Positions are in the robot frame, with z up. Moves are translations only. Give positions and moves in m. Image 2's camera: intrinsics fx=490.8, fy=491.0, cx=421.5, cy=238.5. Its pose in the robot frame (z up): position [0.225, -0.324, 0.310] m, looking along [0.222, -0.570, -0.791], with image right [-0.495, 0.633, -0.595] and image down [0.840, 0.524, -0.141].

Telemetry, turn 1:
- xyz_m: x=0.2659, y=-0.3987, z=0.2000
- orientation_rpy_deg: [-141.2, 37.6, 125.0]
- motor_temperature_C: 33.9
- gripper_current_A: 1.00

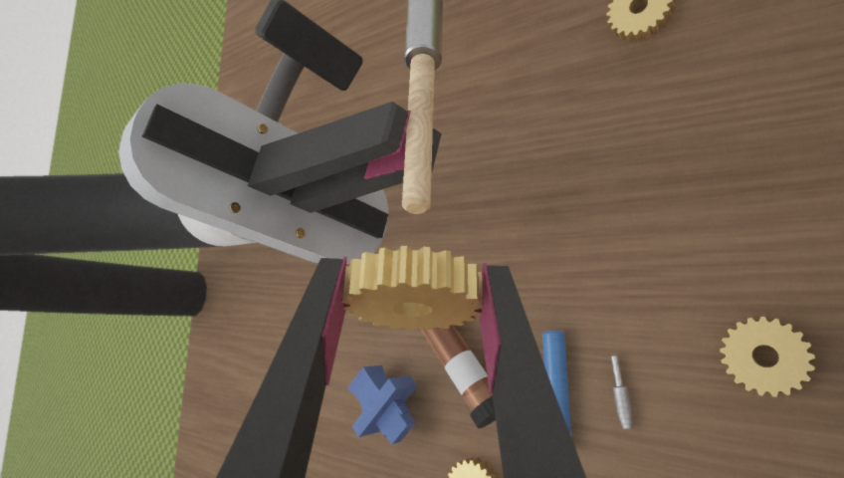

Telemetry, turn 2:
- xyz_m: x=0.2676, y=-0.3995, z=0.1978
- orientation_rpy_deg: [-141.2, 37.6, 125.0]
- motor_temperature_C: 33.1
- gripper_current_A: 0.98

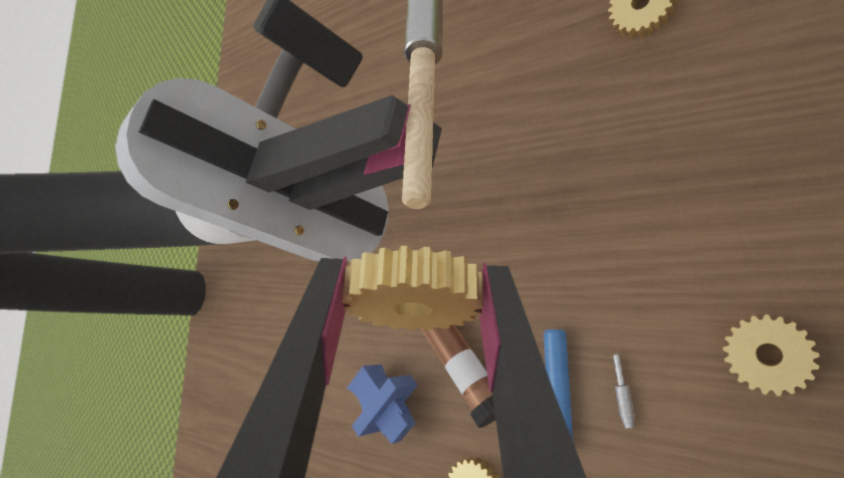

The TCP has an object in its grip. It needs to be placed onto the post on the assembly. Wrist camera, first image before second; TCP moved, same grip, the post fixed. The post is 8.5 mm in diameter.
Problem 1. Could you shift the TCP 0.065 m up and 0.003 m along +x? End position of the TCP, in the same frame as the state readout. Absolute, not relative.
x=0.2706, y=-0.3995, z=0.2628
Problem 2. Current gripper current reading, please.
0.98 A
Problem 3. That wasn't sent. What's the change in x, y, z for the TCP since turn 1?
x=0.0017, y=-0.0008, z=-0.0022
